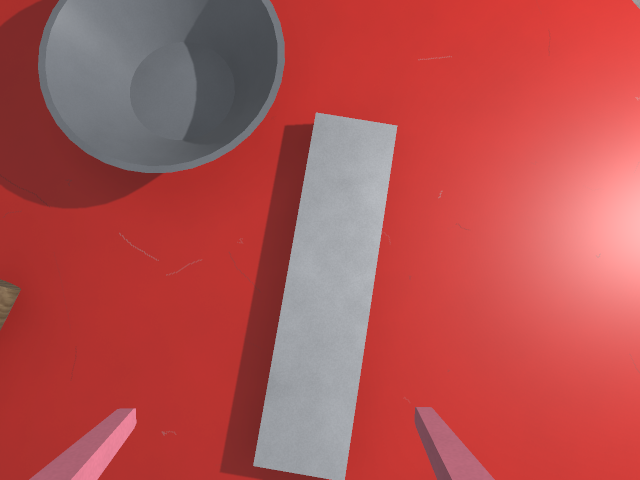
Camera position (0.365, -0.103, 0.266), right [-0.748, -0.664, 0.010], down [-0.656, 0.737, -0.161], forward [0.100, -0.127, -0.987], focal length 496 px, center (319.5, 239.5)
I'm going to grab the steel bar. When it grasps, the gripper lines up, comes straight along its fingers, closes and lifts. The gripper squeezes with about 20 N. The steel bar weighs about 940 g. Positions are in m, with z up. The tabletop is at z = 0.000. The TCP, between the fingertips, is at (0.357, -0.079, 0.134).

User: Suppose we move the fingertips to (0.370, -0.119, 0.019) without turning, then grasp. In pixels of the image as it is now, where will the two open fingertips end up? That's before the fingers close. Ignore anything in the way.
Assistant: (257, 289) and (400, 289)

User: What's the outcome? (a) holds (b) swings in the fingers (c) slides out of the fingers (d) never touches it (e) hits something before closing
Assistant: d

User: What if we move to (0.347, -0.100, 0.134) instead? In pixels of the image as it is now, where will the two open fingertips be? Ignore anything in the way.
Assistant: (220, 375) and (494, 373)

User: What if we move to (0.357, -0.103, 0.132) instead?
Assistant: (202, 343) and (471, 342)
